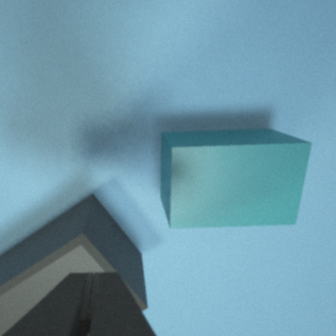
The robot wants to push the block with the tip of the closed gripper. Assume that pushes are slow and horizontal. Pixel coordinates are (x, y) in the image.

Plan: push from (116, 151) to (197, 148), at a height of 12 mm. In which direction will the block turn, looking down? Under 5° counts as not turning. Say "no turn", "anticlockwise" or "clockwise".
clockwise
